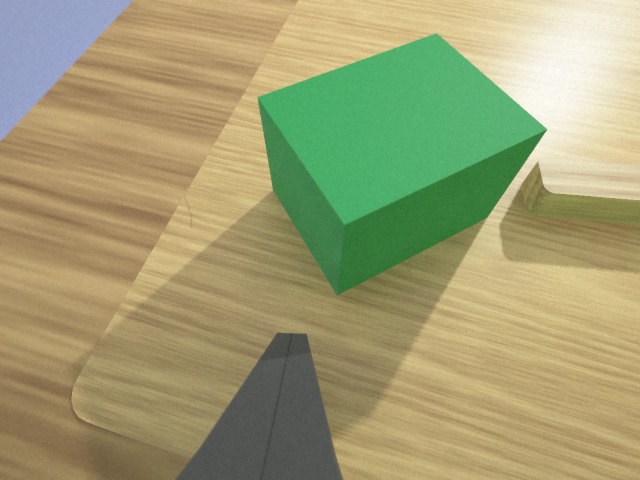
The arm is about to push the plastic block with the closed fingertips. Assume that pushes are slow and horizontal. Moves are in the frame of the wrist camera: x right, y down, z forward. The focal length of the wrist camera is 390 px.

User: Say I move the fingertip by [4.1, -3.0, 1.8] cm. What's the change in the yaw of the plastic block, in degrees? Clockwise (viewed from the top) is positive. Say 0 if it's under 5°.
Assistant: 0
